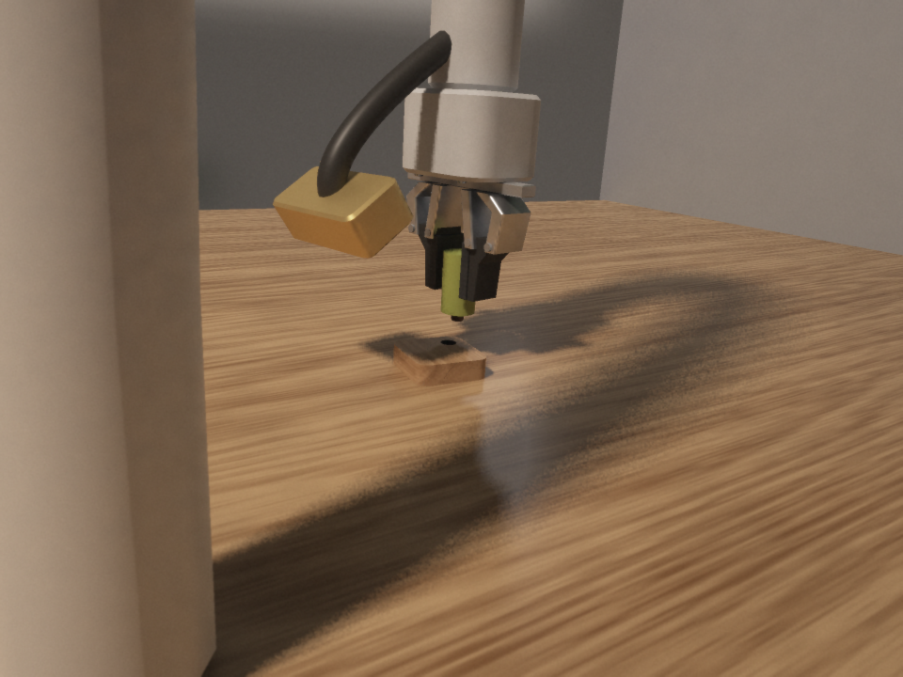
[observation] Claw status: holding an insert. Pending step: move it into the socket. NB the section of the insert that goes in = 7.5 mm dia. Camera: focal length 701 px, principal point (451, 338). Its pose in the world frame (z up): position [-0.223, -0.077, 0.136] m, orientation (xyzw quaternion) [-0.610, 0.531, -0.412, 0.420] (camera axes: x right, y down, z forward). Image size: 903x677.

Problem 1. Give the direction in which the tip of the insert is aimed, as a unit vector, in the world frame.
[0.00, 0.00, -1.00]

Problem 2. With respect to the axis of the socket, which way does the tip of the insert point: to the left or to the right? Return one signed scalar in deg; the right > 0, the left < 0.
0

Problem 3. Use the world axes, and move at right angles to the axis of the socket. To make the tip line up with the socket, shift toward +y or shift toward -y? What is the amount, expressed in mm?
+y, 3 mm

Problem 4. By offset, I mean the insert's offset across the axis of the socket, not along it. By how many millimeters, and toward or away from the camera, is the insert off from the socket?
13 mm away from the camera.

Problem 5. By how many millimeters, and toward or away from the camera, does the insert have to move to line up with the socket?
13 mm toward the camera.

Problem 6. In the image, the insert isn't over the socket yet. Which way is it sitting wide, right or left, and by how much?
Right, 4 mm

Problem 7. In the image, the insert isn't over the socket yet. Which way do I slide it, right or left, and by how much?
Left, 4 mm

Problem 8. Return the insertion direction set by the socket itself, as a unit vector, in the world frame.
[0.00, 0.00, -1.00]

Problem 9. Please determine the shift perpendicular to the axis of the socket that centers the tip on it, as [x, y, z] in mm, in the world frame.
[-13.3, 3.1, 0.0]
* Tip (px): (457, 320)
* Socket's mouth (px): (448, 342)
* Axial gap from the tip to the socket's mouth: 10 mm
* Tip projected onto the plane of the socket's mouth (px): (456, 335)
